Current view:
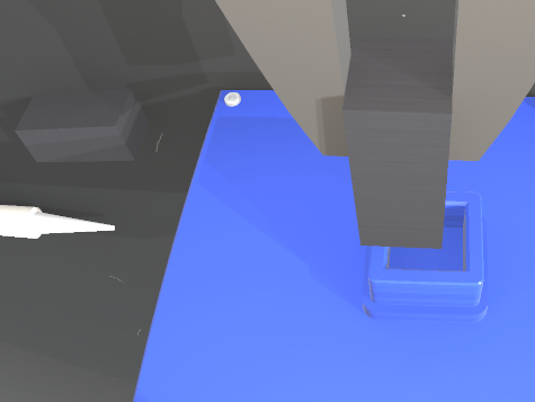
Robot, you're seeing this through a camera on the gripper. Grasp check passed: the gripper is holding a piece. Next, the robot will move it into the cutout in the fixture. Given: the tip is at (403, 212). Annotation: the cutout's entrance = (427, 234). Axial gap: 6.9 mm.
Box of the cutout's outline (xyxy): [386, 201, 466, 268]
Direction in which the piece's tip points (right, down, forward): [0.00, 0.61, 0.79]
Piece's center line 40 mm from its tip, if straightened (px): (400, 73)
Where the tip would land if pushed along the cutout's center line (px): (403, 230)

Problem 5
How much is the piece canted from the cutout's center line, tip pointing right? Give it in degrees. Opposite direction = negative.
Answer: 0

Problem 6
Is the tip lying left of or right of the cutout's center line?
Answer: Left

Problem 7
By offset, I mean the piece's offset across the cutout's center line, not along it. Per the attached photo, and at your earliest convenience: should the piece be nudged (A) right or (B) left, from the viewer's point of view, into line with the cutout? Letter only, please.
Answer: A

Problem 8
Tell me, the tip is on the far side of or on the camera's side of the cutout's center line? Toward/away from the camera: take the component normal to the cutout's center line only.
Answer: Far side

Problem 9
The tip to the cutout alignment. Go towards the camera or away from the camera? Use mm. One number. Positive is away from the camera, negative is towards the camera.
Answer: -0.9

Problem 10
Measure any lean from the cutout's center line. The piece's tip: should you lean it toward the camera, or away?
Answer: toward
